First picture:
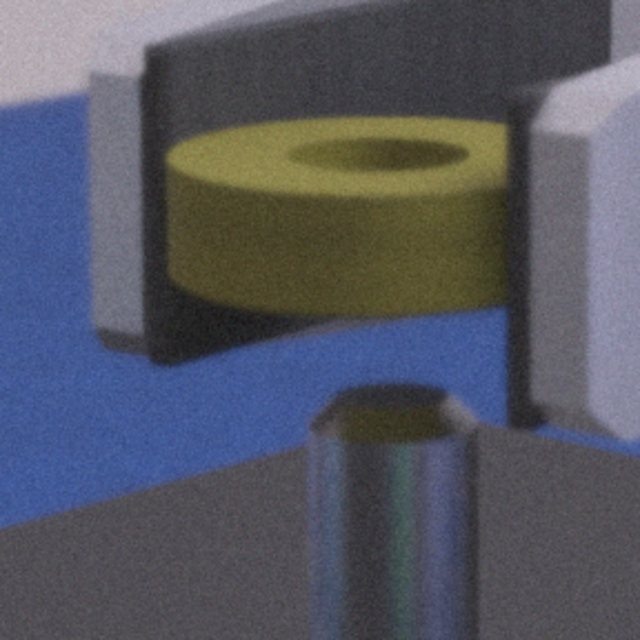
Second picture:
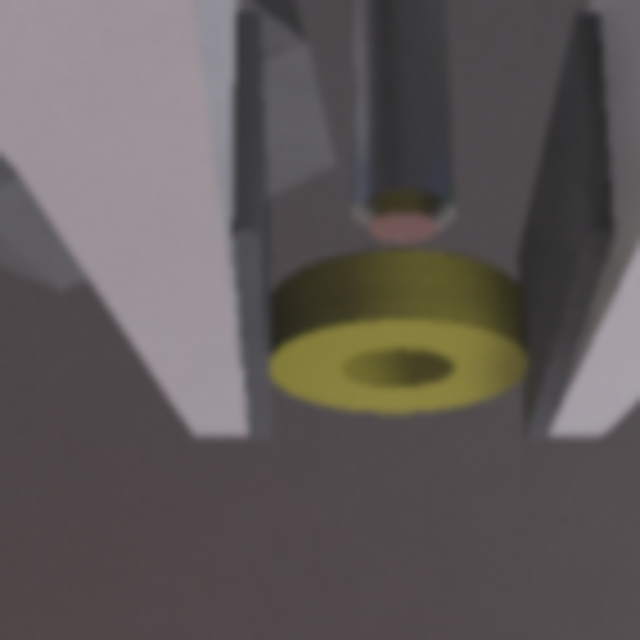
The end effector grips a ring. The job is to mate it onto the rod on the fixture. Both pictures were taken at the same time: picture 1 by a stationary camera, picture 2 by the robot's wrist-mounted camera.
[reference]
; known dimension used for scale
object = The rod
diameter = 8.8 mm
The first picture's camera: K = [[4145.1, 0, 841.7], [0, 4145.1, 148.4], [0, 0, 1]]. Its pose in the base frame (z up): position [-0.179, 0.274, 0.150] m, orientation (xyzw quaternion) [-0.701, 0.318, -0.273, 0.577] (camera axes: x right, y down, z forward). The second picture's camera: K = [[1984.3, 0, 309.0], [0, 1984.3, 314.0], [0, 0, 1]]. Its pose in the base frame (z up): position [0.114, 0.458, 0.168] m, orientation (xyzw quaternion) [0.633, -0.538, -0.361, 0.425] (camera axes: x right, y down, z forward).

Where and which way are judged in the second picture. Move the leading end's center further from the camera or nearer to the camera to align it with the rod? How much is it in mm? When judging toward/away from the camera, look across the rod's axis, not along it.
0 mm
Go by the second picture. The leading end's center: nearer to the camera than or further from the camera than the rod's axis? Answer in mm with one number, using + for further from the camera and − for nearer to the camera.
0
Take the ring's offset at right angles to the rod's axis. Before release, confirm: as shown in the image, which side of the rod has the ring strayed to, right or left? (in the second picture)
Left
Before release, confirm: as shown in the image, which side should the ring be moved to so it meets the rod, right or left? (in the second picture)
Right
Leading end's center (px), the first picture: (378, 273)
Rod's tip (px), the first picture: (392, 395)
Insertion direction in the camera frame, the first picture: [-0.02, 0.98, 0.18]
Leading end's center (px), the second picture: (397, 299)
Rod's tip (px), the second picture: (403, 228)
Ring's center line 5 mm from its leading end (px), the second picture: (398, 355)
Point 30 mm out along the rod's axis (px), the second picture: (410, 573)
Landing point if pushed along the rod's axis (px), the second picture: (395, 229)
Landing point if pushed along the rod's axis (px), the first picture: (379, 394)
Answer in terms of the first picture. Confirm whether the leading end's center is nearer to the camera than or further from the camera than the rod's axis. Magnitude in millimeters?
0 mm
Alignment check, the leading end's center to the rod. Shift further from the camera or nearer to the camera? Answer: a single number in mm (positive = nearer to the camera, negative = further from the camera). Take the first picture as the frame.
0
